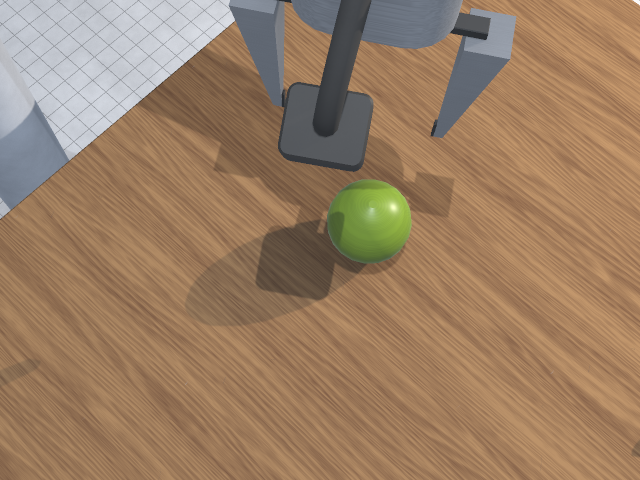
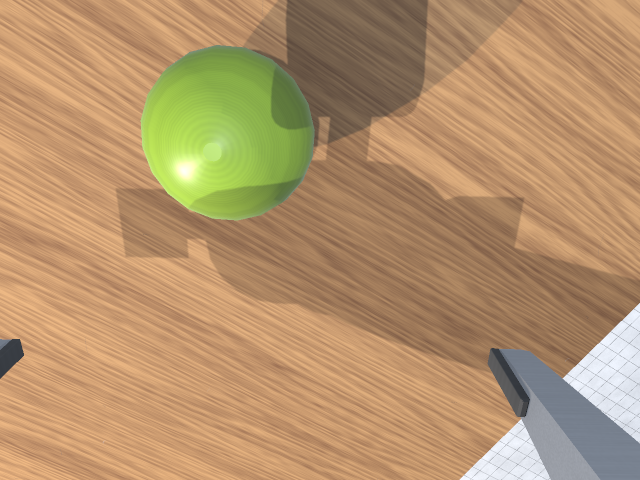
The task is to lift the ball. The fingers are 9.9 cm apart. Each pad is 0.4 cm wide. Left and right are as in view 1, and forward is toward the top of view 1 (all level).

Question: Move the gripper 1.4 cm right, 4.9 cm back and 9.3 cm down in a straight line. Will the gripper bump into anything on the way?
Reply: No.
